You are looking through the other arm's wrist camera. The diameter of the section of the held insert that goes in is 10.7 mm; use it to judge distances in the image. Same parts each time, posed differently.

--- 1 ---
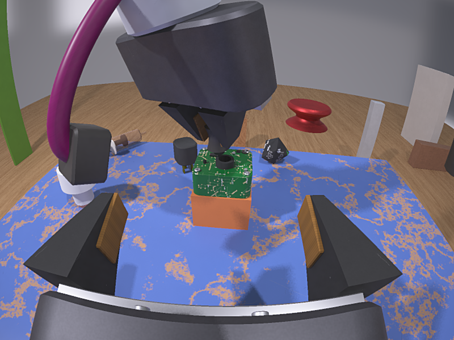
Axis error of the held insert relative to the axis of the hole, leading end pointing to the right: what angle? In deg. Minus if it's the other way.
5.7

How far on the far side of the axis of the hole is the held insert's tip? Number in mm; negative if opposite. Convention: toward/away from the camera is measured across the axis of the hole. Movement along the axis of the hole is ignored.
3

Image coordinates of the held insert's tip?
(219, 152)

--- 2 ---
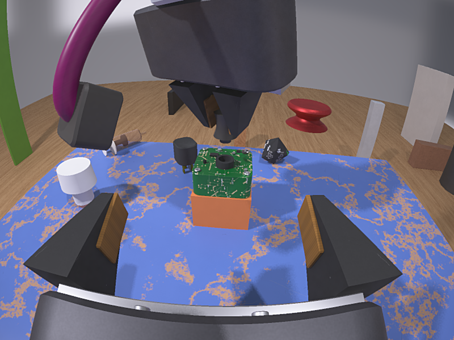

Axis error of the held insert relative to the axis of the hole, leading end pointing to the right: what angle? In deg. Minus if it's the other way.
0.0

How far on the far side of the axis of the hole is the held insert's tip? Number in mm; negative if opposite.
0

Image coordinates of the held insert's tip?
(225, 141)

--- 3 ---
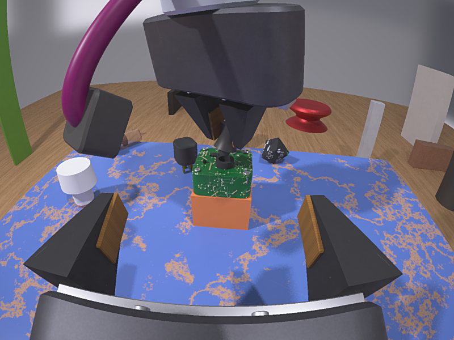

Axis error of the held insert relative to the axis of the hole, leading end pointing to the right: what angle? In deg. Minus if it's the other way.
-15.0

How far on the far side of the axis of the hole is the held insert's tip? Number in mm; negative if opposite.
-5

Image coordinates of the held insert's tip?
(223, 153)

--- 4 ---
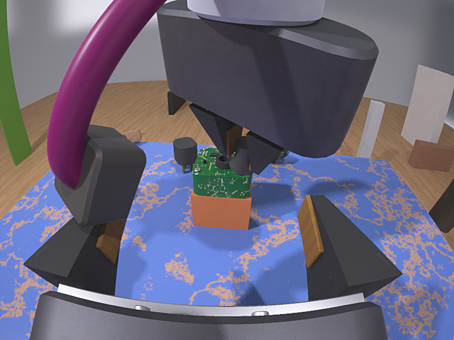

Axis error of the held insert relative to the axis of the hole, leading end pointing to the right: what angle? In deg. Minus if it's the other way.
-8.9

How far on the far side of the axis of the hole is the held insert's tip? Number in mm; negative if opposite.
-30

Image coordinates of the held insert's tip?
(240, 171)

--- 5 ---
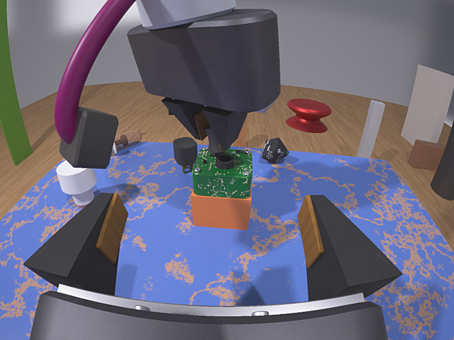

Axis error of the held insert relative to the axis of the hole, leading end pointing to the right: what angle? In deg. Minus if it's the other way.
11.1

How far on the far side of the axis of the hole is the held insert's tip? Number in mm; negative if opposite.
3

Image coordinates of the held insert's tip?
(220, 154)

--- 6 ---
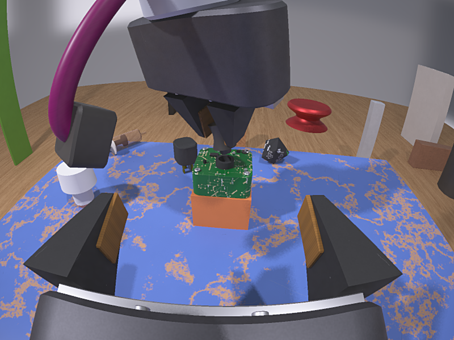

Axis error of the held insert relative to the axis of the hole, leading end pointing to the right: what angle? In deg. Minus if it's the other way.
12.3

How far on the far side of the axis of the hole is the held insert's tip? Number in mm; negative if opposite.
-5

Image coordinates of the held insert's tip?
(225, 152)
